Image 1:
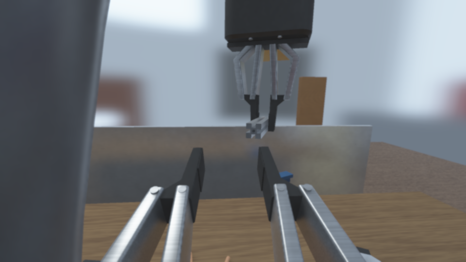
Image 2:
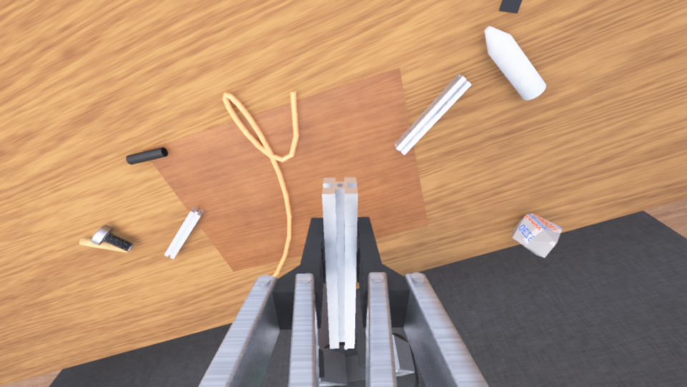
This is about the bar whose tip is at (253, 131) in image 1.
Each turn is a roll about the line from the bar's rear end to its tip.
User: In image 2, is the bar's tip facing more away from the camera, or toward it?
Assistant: Away
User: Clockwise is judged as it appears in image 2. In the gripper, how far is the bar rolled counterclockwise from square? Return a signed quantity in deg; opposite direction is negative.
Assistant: -0.1
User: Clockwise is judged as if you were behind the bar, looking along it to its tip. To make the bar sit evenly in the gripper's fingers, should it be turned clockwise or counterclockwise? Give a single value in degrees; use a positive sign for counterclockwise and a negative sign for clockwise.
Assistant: 0.1
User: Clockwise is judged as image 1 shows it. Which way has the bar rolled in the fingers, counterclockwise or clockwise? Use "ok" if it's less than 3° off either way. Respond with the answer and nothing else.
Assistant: ok
